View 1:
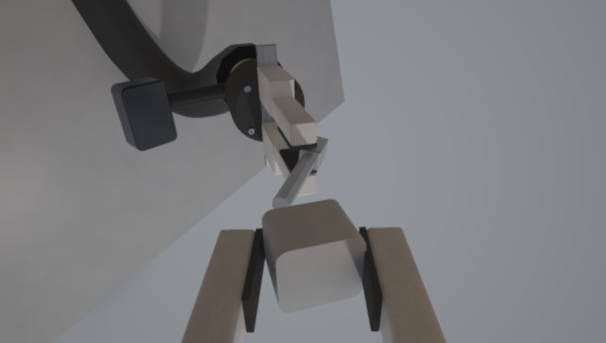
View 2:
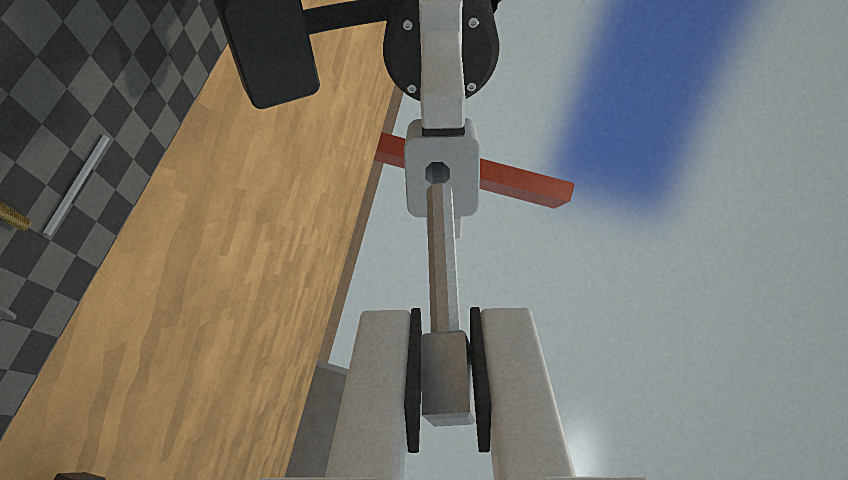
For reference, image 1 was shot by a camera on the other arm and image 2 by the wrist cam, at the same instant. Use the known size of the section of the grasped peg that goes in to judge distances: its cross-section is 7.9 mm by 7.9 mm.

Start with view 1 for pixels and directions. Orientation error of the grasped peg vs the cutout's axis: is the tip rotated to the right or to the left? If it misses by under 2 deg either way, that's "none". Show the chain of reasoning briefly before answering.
Tip at (280, 205)
50 mm back along its center line: (309, 159)
If it were straight, that would be at (260, 158)
The difference has a component of 43.7 px to the right
At about 1.79 px/mm, that's 43.7 / 1.79 = 24.4 mm
Its tail end leans asin(24.4 / 50) = 29° that way, so its tip points to the left
Answer: left
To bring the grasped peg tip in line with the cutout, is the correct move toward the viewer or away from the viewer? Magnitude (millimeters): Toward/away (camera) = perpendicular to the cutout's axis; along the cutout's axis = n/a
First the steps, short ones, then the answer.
View 1: tip at (280, 205), cutout at (296, 229)
View 2: tip at (439, 190), cutout at (437, 173)
Let g be the gap along the axis, d the offset away from view 1's camera, and s the offset to the right in view 1
s ≈ -1.9 mm
In view 1 it looks 12.2 mm out along the axis: 0.63 g - 0.78 d - 0.01 s = 12.2
In view 2 it looks 0.7 mm across the axis (right is positive): 0.96 d - 0.27 s = 0.7
Solving: g = 19.6 mm, d = 0.2 mm
Answer: 0.2 mm toward
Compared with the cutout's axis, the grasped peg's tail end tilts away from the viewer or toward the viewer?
away
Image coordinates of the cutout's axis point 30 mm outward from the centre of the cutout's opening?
(279, 191)
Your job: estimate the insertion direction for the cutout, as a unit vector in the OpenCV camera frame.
[0.27, 0.44, -0.85]
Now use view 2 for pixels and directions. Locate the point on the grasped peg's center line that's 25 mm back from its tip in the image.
(442, 259)
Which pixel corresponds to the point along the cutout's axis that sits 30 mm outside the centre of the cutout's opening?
(437, 209)
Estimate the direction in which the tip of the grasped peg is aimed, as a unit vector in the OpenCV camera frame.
[-0.02, -0.87, 0.50]
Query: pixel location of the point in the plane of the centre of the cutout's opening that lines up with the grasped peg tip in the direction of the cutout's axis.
(439, 169)
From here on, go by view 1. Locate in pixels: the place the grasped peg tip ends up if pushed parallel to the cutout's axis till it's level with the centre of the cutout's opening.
(291, 231)
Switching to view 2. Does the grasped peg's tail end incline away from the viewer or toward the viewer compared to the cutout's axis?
away
